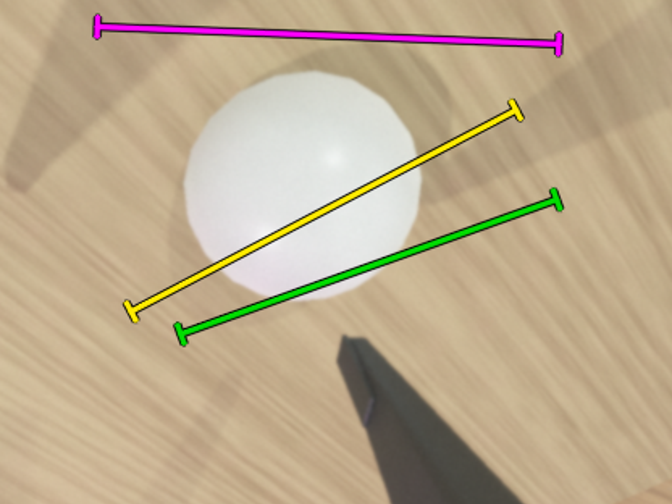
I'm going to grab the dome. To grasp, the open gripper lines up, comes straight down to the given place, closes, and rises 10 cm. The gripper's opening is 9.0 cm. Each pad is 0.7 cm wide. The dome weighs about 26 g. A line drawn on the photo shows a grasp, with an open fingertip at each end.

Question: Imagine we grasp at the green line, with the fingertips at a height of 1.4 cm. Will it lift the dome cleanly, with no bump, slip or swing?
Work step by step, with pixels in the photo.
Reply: Open fingertips: (180, 334) and (556, 199)
Way in: clear.
The fingers overlap it by 0.8 cm from their tips.
They meet a corner or a slope.
That's too steep for friction to hold.
Answer: No
